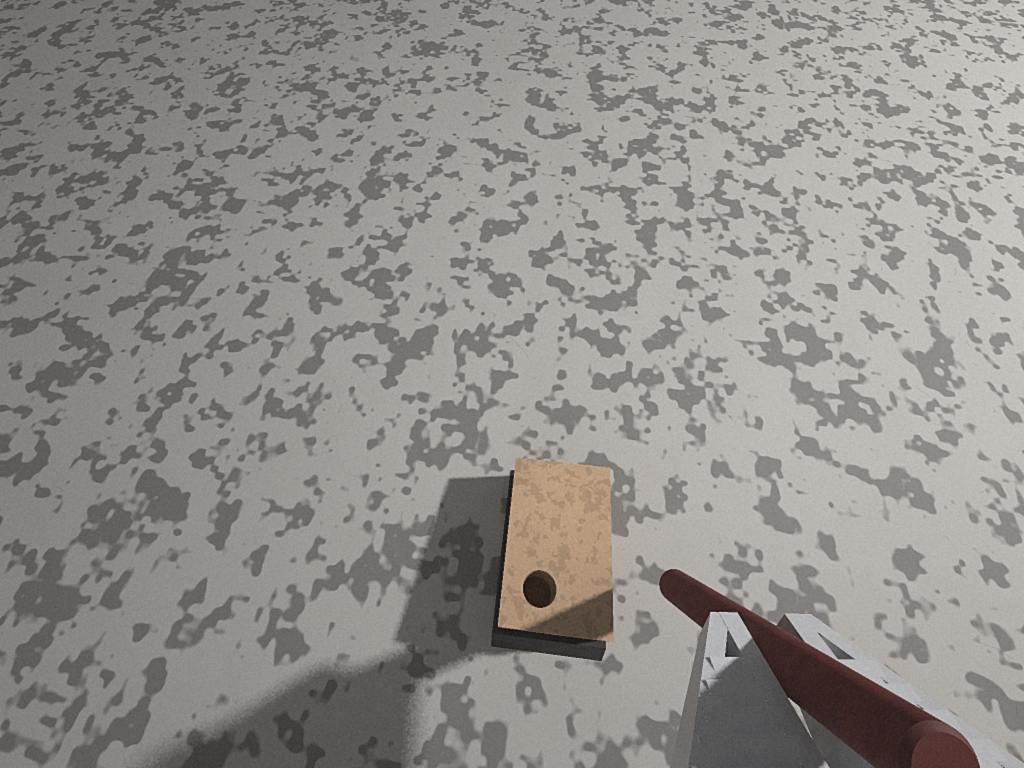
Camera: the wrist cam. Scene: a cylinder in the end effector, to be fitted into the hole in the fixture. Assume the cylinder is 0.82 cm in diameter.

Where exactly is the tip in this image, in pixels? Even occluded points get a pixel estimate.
[673, 584]
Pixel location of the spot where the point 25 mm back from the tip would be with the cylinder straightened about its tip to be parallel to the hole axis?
[717, 573]
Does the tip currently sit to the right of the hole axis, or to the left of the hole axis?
right
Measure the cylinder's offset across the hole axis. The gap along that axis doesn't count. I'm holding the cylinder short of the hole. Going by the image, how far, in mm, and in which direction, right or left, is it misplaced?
35.0 mm, right
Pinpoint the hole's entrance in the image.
[539, 588]
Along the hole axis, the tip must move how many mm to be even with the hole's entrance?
Hard to tell when looking along the axis: about 0 to 5 mm. A look from the side would help.
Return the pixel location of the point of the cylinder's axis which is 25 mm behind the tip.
[723, 619]
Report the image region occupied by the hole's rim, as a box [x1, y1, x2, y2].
[522, 570, 556, 608]
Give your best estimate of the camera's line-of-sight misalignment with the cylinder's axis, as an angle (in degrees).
25
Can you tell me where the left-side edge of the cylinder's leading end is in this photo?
[660, 584]
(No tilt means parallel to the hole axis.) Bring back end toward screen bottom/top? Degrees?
Toward screen top, 19°
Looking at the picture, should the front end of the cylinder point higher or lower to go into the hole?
lower
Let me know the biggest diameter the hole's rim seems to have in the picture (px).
38
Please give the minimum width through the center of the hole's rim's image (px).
33
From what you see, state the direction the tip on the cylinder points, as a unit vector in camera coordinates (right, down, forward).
[0.00, 0.22, 0.98]
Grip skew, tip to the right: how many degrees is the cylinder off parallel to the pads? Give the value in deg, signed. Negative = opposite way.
0
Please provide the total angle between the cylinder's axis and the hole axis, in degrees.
19
